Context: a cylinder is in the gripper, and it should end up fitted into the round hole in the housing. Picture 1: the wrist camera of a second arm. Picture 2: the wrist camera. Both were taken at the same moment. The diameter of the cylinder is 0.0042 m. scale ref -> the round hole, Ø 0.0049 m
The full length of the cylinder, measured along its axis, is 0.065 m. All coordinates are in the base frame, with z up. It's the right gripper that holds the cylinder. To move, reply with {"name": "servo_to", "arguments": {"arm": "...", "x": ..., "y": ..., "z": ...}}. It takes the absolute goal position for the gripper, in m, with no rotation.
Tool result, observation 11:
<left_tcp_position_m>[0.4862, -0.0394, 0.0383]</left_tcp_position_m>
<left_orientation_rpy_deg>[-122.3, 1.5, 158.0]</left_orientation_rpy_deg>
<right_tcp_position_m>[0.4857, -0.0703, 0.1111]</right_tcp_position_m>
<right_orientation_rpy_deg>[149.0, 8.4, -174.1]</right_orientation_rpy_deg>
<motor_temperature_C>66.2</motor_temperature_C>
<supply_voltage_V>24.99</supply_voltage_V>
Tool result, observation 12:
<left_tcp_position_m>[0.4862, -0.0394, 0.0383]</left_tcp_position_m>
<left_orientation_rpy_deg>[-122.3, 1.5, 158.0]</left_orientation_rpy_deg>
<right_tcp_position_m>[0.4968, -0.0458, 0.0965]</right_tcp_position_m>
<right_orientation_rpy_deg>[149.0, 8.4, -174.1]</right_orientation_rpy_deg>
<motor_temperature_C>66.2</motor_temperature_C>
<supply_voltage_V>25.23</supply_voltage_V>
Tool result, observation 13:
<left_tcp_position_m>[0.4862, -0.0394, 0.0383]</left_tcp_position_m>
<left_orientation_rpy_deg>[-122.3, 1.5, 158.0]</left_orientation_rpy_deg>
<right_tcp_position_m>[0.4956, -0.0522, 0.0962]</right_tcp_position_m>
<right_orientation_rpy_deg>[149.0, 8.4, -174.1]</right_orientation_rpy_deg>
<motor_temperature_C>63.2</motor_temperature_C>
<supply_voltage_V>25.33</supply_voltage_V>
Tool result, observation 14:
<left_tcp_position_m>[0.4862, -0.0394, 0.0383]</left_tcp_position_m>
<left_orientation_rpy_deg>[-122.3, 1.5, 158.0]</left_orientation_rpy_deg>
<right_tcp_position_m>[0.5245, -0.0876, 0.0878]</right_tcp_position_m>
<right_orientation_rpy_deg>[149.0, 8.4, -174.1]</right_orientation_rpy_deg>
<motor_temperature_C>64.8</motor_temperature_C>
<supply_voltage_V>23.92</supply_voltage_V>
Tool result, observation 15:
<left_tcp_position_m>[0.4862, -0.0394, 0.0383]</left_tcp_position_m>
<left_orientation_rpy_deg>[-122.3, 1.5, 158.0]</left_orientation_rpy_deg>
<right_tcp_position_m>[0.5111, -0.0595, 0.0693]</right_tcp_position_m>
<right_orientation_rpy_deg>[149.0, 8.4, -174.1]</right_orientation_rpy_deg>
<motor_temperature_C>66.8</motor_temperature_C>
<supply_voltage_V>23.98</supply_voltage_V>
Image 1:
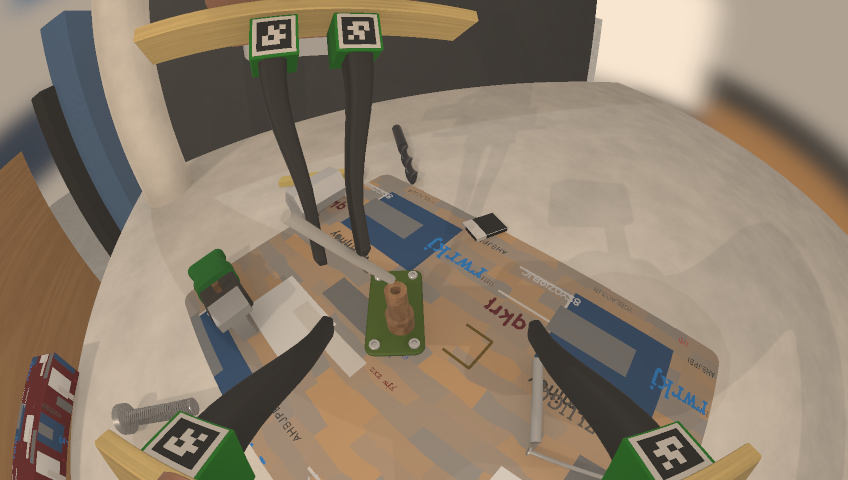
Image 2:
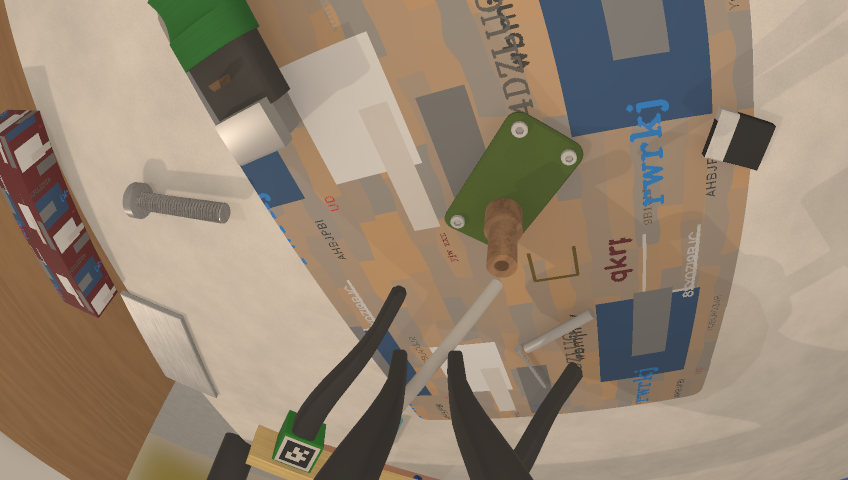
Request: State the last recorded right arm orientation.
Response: [149.0, 8.4, -174.1]
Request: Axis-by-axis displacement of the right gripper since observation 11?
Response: [0.0254, 0.0108, -0.0418]
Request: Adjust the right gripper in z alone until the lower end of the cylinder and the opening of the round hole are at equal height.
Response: {"name": "servo_to", "arguments": {"arm": "right", "x": 0.5111, "y": -0.0595, "z": 0.0611}}
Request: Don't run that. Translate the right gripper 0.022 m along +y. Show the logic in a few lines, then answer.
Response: Now at [0.5111, -0.0595, 0.0693]
Move by [0.0000, 0.0220, 0.0000]
x: 0.5111 + 0.0000 = 0.5111
y: -0.0595 + 0.0220 = -0.0375
z: 0.0693 + 0.0000 = 0.0693
=> {"name": "servo_to", "arguments": {"arm": "right", "x": 0.5111, "y": -0.0375, "z": 0.0693}}
